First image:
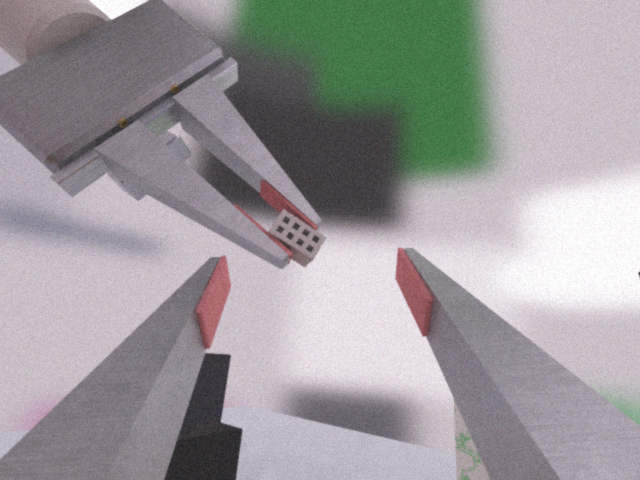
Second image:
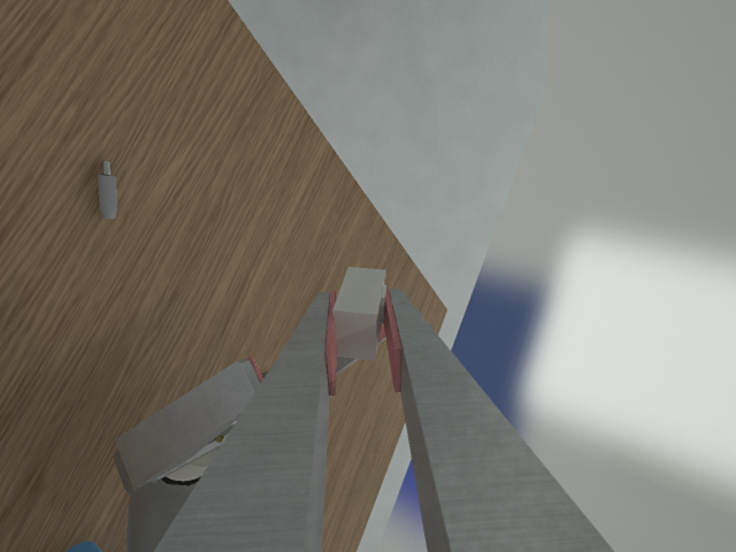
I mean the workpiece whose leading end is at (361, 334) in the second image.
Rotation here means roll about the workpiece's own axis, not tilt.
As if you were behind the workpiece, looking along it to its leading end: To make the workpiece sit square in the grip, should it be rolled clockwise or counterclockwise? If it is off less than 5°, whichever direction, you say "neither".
Counterclockwise
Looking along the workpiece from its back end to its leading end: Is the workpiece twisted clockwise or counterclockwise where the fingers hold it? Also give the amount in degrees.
Clockwise, 11°
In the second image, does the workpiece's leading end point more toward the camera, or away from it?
Away
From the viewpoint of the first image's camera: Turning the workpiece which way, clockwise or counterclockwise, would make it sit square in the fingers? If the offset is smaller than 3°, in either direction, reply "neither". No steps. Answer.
Clockwise
